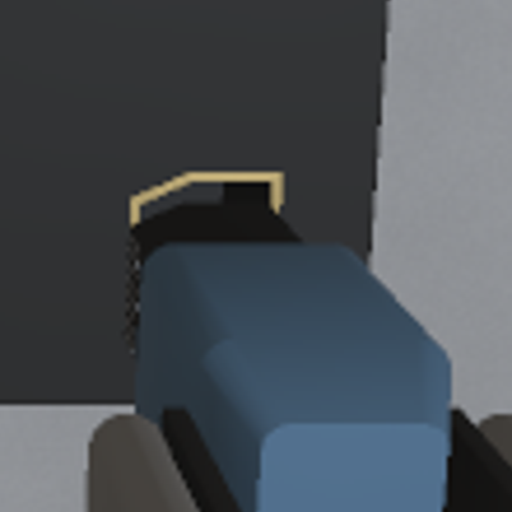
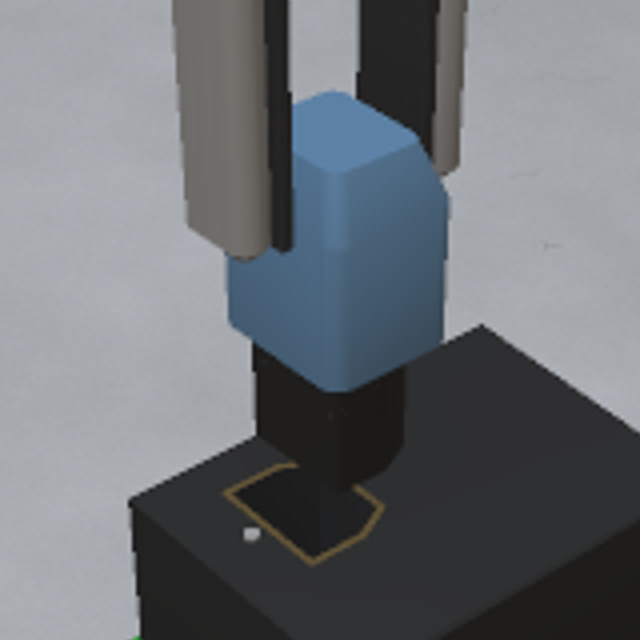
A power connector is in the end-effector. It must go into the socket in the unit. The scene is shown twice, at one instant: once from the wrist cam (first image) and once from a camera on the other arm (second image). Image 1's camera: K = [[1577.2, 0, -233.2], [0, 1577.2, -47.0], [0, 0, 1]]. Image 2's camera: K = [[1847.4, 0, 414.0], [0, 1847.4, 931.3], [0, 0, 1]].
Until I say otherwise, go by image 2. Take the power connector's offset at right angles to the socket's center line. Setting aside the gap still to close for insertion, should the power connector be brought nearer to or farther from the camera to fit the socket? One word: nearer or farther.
nearer

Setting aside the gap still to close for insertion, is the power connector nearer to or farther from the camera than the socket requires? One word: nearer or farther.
farther

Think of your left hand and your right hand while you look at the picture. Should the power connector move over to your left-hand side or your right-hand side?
It should move over to the left-hand side.

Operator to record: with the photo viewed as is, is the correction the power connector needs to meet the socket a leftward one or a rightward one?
Leftward

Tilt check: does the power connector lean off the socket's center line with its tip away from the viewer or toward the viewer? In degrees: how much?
2 deg toward

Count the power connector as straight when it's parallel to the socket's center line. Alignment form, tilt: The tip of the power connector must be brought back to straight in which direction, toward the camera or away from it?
The tip must be brought back 2° away from the camera.

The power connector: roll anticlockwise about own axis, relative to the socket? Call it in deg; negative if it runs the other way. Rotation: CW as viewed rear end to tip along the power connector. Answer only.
0

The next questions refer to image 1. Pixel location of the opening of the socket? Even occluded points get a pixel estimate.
[202, 258]

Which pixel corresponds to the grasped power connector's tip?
[193, 280]

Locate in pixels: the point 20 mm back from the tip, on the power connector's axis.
[265, 392]

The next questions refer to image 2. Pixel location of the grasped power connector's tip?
[335, 446]

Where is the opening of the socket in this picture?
[310, 505]

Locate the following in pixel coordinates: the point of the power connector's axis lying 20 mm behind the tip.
[335, 286]

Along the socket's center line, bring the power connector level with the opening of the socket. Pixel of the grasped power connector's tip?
[334, 499]

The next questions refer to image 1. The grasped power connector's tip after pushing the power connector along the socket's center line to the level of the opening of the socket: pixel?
[170, 248]
